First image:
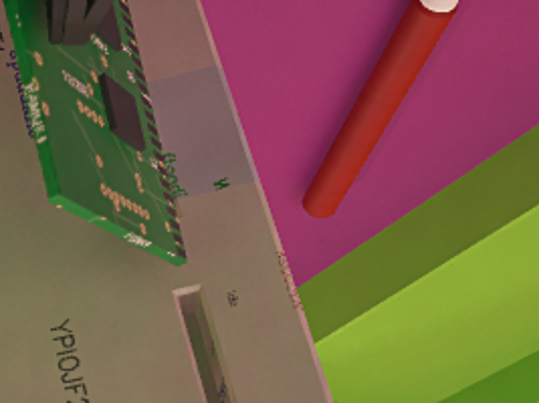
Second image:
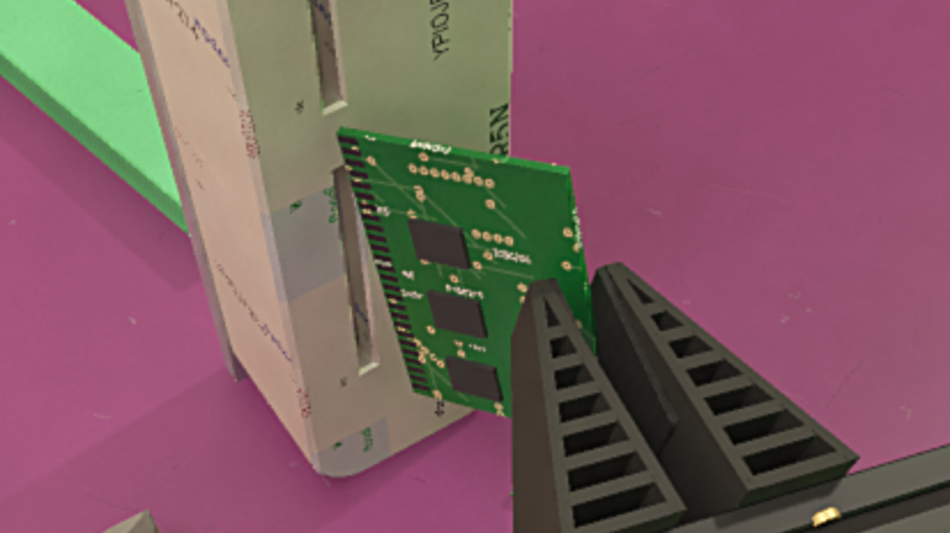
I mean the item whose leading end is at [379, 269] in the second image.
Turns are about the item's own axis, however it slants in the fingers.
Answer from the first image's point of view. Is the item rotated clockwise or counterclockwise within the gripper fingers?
Counterclockwise
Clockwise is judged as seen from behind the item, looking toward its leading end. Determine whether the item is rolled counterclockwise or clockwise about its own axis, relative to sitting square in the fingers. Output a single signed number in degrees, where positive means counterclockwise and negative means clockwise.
15
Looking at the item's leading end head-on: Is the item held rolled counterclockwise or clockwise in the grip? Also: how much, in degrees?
15 degrees clockwise
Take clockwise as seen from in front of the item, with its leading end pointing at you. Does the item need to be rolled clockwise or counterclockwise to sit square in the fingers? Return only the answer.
Counterclockwise
